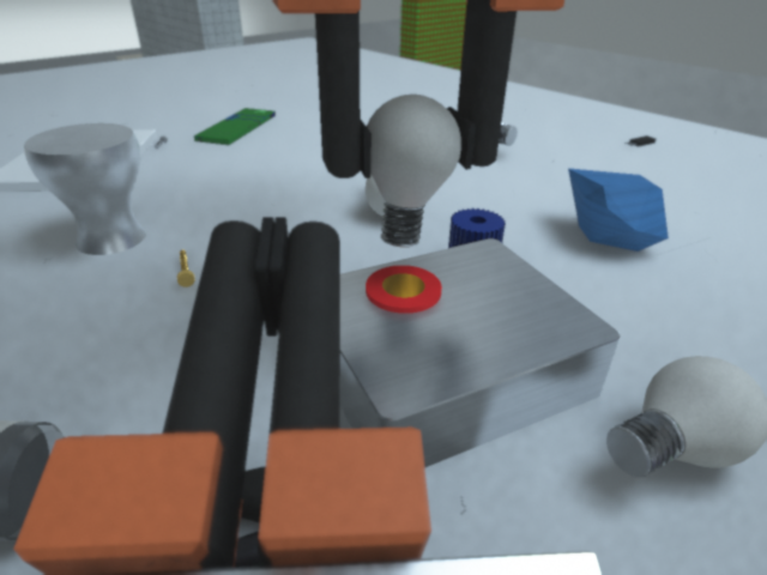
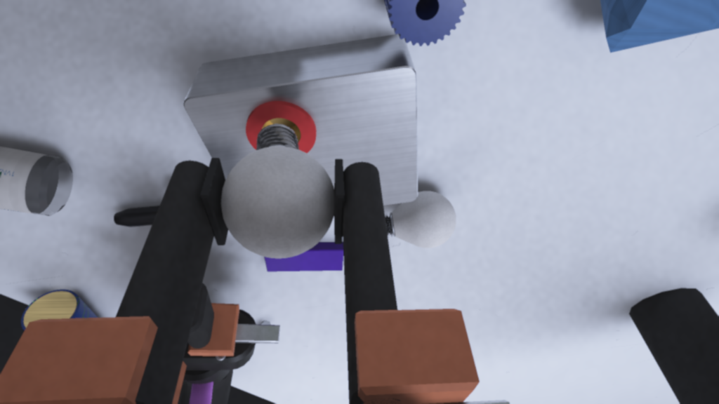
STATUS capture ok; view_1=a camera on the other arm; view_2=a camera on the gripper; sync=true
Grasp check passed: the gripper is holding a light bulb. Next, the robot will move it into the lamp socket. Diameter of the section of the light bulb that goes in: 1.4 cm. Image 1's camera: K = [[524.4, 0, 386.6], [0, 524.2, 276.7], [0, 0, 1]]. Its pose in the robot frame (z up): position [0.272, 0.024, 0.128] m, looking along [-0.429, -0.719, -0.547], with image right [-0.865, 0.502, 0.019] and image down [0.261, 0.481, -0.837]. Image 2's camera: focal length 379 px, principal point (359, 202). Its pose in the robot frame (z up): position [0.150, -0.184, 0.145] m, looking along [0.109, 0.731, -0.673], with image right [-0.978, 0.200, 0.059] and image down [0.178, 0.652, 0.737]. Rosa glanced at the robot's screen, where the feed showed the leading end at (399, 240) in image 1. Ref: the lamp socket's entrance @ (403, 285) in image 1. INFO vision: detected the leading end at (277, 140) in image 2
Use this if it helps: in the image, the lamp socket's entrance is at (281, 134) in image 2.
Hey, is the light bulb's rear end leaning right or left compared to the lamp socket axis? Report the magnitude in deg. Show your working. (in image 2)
Leading end at (277, 140)
30 mm back along its center line: (279, 197)
If it were straight, that would be at (268, 206)
The difference has a component of 10.2 px right
At about 3.59 px/mm, that's 10.2 / 3.59 = 2.8 mm
Its rear end leans asin(2.8 / 30) = 5° that way, so its leading end points left
=> 5° right
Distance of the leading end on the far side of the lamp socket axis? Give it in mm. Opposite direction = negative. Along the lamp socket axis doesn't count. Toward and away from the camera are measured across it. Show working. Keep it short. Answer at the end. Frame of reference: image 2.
Image 2: leading end at (277, 140), lamp socket at (281, 134)
Image 1: leading end at (399, 240), lamp socket at (403, 285)
Let g be the gap along the axis, d the offset away from image 2's camera, and s the offset to the right in image 2
s ≈ -1.1 mm
In image 2 it looks 2.4 mm out along the axis: 0.62 g + 0.79 d = 2.4
In image 1 it looks 15.4 mm out along the axis: 0.83 g - 0.56 d + 0.07 s = 15.4
Solving: g = 13.5 mm, d = -7.6 mm
=> -7.6
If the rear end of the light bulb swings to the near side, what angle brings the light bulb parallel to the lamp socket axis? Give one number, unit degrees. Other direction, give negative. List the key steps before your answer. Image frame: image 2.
If it were straight, the light bulb would be seen about 39° from end-on
It's seen about 32° from end-on
Its rear end leans 39 - 32 = 7° to the near side, so its leading end points to the far side
=> -7
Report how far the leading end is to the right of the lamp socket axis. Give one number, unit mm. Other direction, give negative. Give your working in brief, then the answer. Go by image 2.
Leading end at (277, 140), lamp socket at (281, 134)
Gap along the axis ≈ 13.5 mm
Pushed straight in, it lands at (280, 117)
Its miss has a component of 2.9 px left
Scale that way ≈ 2.76 px/mm
Offset = 2.9 / 2.76 = 1.1 mm
=> -1.1
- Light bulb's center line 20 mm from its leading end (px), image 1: (406, 183)
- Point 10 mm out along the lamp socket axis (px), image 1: (404, 260)
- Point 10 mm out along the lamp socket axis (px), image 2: (279, 151)
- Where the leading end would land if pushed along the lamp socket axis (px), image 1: (398, 273)
